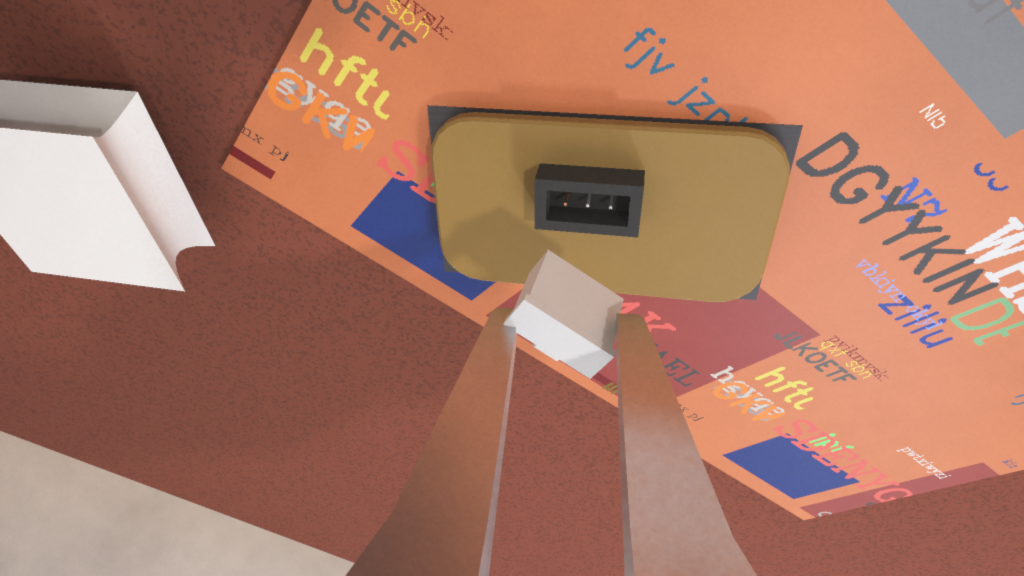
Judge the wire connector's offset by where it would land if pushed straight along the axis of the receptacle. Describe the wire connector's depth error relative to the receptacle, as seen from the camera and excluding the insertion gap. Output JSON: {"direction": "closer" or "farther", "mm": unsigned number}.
{"direction": "farther", "mm": 4}

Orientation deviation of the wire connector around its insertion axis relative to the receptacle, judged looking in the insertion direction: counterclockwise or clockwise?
clockwise

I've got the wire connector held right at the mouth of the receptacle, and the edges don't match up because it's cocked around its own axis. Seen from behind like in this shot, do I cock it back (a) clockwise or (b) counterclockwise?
b

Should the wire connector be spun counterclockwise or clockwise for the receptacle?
Counterclockwise

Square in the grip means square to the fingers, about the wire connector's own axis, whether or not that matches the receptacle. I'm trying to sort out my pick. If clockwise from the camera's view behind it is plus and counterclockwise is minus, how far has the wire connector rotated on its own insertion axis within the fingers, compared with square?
31°

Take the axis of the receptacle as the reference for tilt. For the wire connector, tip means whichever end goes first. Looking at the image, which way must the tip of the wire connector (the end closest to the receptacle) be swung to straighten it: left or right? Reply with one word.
left

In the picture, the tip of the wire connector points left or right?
right
